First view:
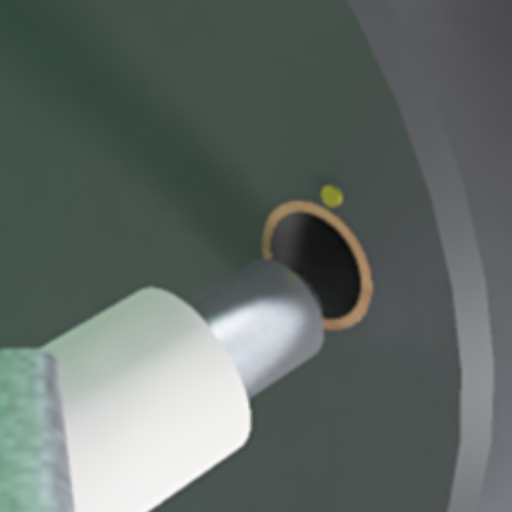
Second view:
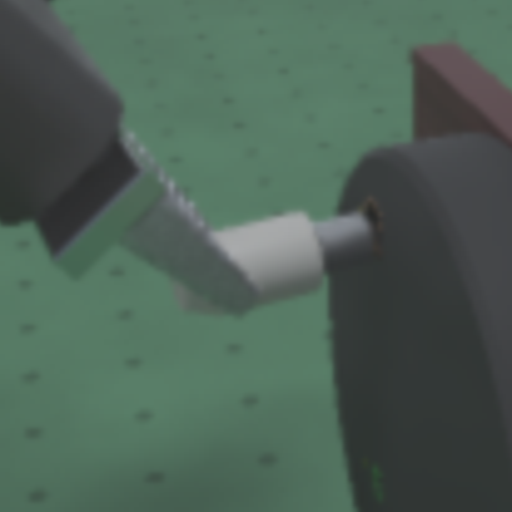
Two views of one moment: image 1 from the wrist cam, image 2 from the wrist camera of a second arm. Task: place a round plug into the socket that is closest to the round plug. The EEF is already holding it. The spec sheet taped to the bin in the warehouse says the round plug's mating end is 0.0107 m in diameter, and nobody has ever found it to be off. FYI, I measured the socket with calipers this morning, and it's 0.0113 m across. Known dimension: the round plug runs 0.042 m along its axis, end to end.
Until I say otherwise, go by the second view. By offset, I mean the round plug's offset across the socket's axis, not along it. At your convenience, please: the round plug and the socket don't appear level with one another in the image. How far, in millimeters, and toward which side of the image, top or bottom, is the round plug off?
Toward the bottom, 1.5 mm
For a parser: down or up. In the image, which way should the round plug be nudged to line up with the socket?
up
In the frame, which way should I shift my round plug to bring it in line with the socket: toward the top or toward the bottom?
top
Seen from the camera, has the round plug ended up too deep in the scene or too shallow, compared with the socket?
Too shallow
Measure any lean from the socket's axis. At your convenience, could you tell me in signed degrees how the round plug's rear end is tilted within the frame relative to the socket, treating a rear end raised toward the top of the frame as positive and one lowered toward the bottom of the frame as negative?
-5°
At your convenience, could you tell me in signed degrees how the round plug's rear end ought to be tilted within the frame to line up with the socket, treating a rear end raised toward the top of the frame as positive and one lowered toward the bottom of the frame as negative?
+5°
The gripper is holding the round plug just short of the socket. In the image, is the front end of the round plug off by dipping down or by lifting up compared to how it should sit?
up
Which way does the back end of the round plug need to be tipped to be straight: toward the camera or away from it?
The back end needs to be tipped away from the camera.
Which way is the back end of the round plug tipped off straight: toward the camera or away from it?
The back end is tipped toward the camera.
